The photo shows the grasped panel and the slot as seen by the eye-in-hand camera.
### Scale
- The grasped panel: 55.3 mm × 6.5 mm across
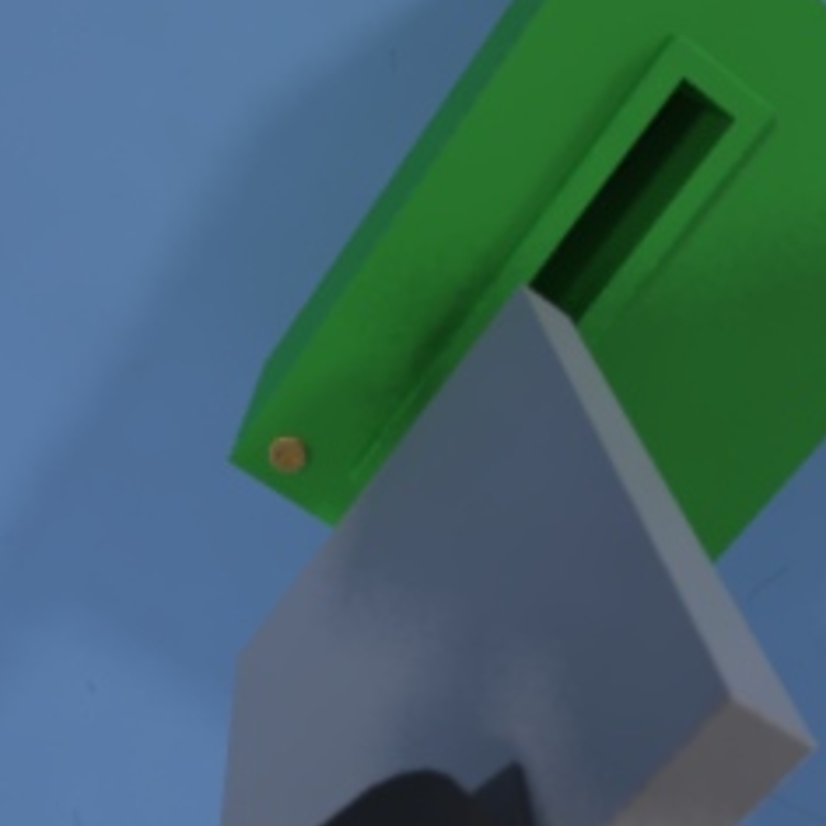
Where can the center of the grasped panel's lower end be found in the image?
(393, 495)
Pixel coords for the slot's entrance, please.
(550, 307)
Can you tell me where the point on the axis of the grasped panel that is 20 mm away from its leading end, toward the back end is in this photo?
(404, 581)
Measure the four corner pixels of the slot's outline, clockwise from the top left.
(683, 76), (736, 119), (434, 508), (384, 475)
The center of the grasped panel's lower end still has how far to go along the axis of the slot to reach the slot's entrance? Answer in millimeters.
11 mm
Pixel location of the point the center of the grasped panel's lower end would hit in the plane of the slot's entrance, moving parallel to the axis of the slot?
(394, 460)
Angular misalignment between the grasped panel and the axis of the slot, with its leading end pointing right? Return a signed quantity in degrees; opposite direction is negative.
-4
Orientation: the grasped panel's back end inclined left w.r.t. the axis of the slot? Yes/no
No
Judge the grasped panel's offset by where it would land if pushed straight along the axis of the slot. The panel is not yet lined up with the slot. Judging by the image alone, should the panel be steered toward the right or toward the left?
Toward the right
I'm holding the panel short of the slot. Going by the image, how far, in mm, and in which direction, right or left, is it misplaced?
20 mm, left
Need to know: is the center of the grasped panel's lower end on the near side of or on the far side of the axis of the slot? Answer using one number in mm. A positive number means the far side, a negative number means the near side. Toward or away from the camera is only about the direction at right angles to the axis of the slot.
16
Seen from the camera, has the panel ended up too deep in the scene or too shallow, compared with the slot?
Too deep
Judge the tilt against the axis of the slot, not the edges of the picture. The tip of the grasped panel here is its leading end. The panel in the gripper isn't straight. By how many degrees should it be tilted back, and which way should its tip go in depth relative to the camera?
3°, tip away from the camera
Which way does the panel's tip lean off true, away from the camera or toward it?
Toward
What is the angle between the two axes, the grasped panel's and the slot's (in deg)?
5
